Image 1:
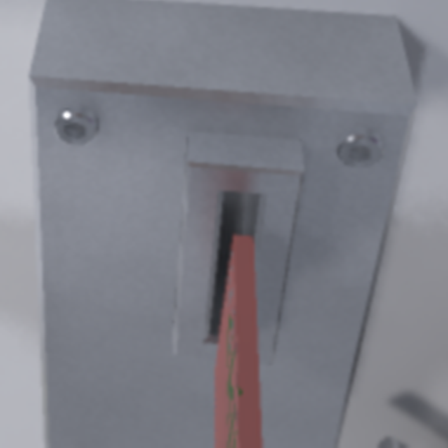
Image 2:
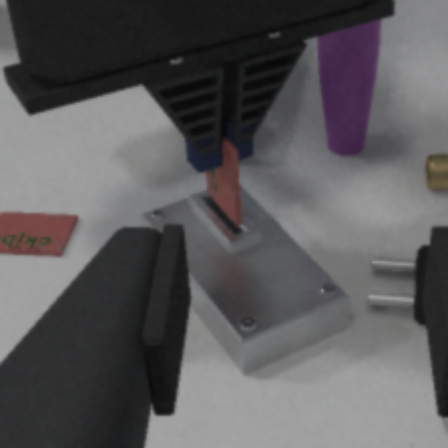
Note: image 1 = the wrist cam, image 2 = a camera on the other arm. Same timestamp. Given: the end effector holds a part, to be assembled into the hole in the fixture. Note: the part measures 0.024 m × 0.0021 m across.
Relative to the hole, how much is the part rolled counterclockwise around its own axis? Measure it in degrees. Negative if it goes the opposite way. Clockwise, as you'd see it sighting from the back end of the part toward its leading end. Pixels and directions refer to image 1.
-1

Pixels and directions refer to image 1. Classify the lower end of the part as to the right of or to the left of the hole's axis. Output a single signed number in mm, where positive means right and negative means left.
-0.1

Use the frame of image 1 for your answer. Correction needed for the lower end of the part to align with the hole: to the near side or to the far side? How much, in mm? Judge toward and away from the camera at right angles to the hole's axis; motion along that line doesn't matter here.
1.4 mm to the near side

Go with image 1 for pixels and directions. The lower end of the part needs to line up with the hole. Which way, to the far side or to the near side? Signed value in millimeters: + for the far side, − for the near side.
-1.4
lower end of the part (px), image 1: [233, 304]
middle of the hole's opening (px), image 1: [233, 273]
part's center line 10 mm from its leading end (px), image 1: [234, 387]
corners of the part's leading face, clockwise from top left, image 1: [234, 233], [253, 235], [232, 368], [214, 366]
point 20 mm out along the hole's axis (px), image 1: [236, 444]
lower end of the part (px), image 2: [224, 208]
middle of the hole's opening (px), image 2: [223, 213]
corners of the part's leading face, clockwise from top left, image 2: [207, 193], [212, 191], [242, 224], [236, 226]
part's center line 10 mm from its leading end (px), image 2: [222, 186]
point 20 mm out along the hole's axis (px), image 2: [219, 168]
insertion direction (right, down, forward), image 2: [0.00, 0.78, 0.62]
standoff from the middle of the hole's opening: 3.1 mm
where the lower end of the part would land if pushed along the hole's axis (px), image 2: [225, 215]
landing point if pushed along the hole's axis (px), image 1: [232, 281]

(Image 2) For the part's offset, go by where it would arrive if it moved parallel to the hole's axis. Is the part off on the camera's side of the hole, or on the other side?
the camera's side

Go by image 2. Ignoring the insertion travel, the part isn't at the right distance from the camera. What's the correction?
Move it farther from the camera.
